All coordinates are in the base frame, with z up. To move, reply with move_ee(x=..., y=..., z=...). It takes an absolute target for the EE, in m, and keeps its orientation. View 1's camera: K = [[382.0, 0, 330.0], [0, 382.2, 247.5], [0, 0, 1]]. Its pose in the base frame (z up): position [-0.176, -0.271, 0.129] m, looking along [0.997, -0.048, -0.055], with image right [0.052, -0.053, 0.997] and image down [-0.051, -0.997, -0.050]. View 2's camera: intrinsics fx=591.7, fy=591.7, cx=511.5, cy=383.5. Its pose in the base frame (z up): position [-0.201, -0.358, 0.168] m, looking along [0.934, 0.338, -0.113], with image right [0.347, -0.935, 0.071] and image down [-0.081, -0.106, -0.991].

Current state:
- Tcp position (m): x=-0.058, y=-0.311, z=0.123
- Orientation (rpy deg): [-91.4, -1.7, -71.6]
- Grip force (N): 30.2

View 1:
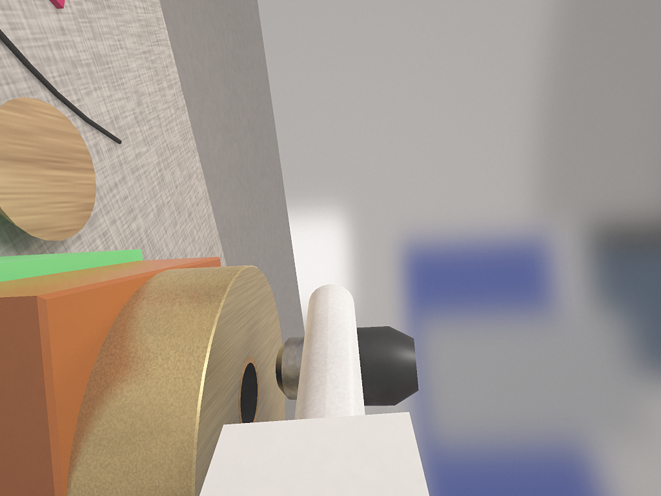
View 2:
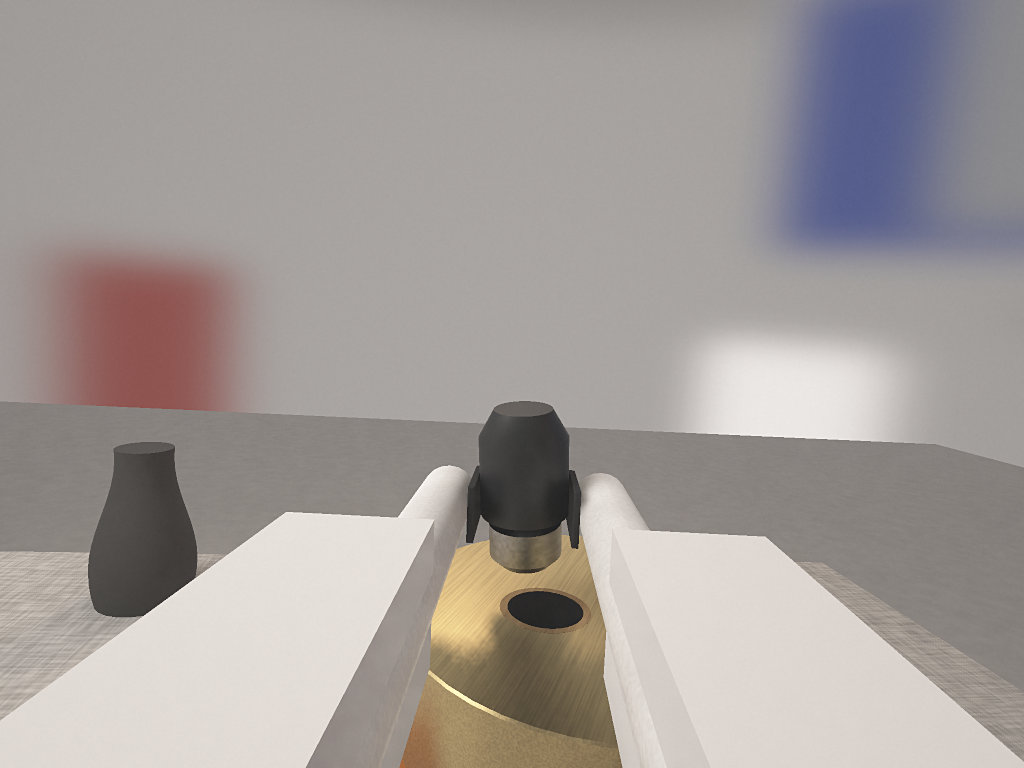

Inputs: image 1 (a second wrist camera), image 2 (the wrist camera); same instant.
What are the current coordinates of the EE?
x=-0.058, y=-0.311, z=0.123
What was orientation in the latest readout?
[-91.4, -1.7, -71.6]
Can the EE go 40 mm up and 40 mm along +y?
move_ee(x=-0.058, y=-0.271, z=0.163)
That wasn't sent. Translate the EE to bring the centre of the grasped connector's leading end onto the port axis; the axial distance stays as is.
move_ee(x=-0.061, y=-0.318, z=0.123)
